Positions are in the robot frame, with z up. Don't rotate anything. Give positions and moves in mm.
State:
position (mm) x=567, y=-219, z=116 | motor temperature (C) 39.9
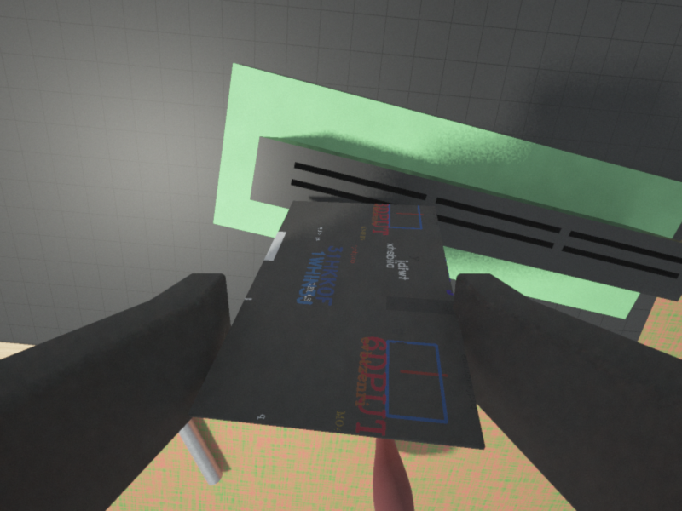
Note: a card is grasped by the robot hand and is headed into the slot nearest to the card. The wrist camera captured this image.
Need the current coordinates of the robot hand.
x=567, y=-219, z=116
